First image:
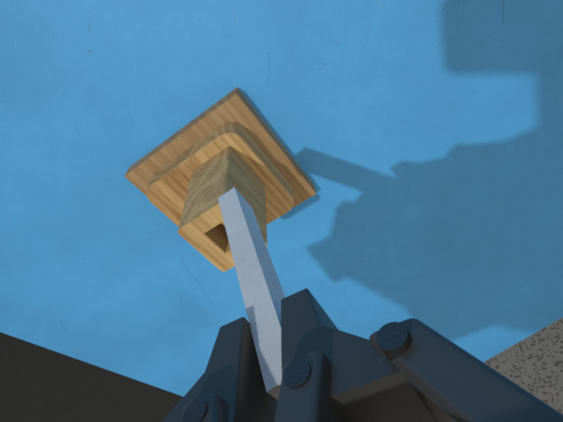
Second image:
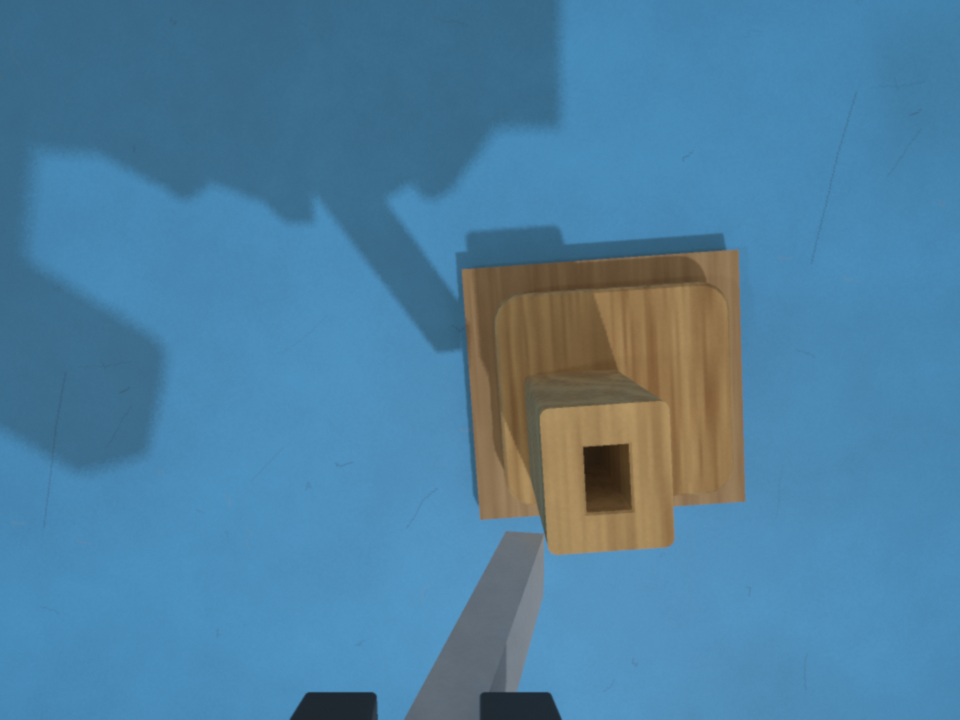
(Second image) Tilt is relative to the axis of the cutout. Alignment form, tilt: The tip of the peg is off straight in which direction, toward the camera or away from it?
The tip is off straight by 7° away from the camera.

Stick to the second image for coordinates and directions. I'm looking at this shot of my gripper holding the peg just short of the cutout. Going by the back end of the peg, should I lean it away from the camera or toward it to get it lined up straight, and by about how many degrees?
Away from the camera, 7°

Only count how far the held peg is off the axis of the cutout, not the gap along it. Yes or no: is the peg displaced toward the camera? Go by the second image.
No

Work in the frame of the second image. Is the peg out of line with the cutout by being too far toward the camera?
No

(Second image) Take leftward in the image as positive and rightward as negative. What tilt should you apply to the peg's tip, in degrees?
9°

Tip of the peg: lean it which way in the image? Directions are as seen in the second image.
Left

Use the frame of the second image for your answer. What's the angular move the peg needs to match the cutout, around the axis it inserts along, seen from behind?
4 degrees counterclockwise

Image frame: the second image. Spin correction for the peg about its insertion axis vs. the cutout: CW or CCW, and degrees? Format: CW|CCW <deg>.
CCW 4

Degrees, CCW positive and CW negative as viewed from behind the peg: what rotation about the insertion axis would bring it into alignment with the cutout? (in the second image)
4°

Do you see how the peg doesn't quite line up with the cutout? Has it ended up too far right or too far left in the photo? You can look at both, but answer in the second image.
It's ended up too far left.

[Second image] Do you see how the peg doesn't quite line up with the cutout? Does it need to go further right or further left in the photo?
It needs to go further right.
